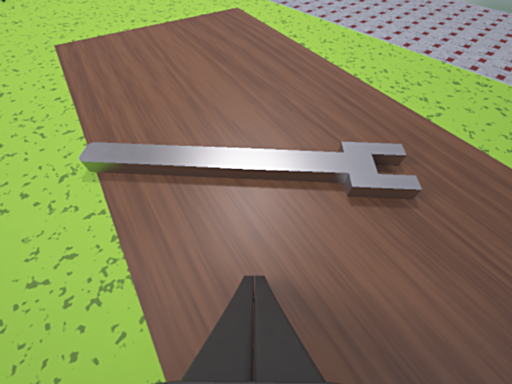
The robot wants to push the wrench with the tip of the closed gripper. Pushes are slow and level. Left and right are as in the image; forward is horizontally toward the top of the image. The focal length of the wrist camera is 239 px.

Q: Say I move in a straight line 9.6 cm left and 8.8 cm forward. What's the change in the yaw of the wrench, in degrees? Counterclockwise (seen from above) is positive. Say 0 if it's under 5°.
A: -6
